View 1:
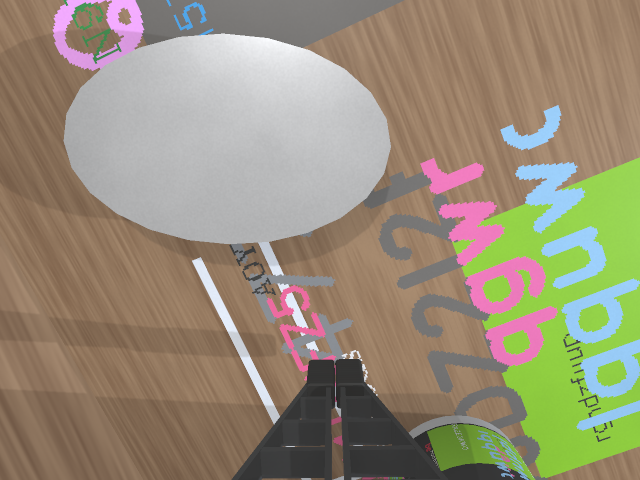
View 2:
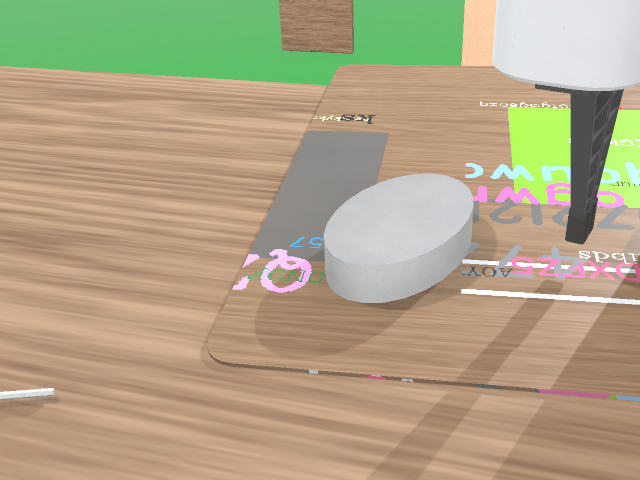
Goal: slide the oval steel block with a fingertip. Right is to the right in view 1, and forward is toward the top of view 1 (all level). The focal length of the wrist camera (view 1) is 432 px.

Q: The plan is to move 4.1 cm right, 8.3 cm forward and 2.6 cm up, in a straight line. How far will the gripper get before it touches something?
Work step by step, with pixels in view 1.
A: Path of the gripper's tip: (335, 370) to (503, 119)
Height above the table: 1.4 cm to 4.1 cm
Nothing is in the way.
Answer: All the way

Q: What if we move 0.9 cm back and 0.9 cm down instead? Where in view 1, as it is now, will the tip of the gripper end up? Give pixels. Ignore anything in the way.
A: (334, 380)
